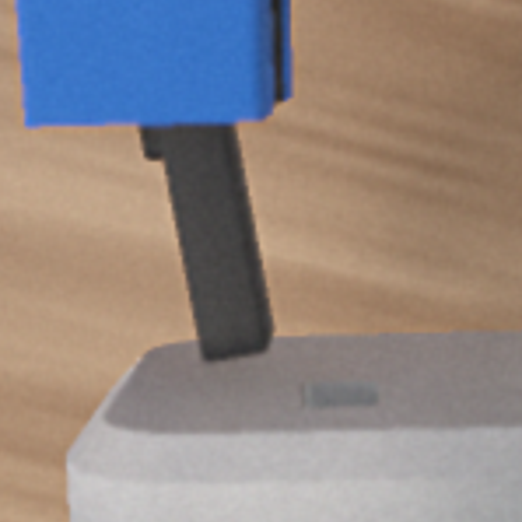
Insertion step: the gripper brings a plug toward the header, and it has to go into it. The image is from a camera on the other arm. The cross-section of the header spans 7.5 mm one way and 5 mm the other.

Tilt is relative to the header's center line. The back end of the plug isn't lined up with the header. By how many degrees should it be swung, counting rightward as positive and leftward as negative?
+9°
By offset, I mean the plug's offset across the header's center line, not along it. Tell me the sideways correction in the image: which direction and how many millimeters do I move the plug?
Right, 6.4 mm
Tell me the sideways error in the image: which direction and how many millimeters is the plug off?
Left, 6.4 mm
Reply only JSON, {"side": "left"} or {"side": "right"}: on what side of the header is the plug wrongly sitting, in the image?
{"side": "left"}
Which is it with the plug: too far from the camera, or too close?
Too far from the camera, 6.1 mm.
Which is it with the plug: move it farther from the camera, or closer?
Move it closer to the camera, 6.1 mm.
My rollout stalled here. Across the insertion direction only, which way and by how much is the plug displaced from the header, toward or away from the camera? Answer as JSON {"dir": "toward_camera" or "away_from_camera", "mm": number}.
{"dir": "away_from_camera", "mm": 6.1}
